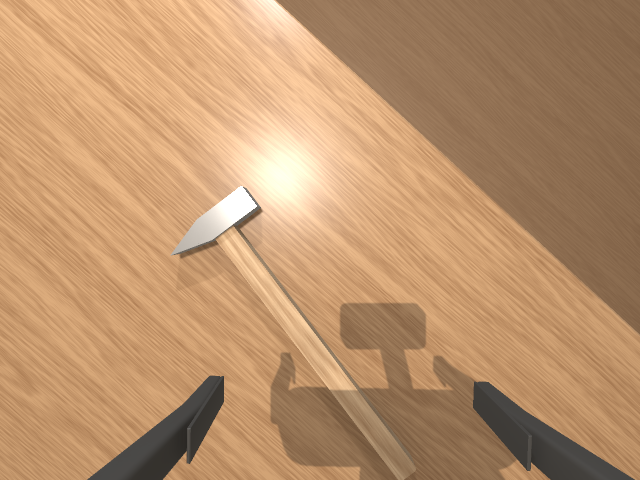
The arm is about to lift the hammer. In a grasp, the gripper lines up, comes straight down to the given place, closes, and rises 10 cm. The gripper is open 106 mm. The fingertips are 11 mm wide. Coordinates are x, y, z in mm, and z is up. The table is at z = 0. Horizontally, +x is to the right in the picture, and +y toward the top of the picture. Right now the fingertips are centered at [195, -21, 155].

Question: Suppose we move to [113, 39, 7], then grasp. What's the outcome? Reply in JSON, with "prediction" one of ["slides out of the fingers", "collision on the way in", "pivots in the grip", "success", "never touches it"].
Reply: {"prediction": "success"}

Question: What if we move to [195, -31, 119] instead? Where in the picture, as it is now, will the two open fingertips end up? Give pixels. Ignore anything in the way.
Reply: [242, 378] and [444, 382]

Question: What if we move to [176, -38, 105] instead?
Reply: [212, 380] and [400, 384]
